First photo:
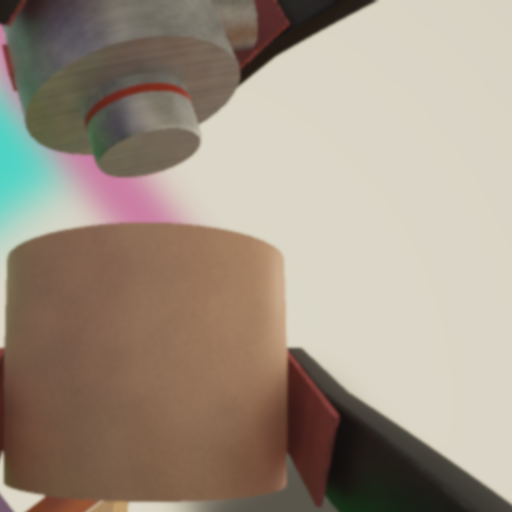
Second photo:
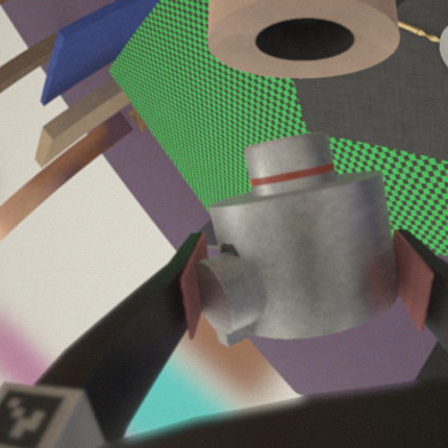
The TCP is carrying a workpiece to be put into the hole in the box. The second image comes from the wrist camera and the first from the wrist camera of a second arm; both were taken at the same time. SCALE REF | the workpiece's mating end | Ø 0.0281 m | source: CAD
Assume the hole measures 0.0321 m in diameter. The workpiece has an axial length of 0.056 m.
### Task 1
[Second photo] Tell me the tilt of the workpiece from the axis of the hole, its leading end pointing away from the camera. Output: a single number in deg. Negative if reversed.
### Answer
-10

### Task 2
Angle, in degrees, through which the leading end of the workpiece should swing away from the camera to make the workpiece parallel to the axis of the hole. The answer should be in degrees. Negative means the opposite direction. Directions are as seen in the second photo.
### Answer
10

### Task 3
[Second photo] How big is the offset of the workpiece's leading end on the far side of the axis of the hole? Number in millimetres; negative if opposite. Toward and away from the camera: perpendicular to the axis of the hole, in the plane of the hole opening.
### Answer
8.3

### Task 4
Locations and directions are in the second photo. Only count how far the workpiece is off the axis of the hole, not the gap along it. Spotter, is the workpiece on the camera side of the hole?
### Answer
No

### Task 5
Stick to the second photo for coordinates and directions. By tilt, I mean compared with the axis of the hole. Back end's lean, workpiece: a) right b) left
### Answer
a

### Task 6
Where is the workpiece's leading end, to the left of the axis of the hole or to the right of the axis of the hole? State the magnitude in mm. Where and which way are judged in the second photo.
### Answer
7.3 mm left

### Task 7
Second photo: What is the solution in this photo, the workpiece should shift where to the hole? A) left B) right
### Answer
B
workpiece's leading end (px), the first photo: (150, 154)
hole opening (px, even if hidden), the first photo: (151, 262)
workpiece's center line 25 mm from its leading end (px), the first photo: (125, 76)
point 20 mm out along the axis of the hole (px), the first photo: (151, 179)
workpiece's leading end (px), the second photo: (285, 139)
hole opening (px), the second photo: (304, 41)
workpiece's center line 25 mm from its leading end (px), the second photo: (300, 213)
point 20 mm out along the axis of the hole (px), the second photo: (307, 97)
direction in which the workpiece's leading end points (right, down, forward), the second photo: [-0.20, -0.95, -0.25]
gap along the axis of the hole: 31.5 mm
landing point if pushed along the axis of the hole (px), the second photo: (283, 52)
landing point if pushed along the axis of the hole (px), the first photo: (151, 273)
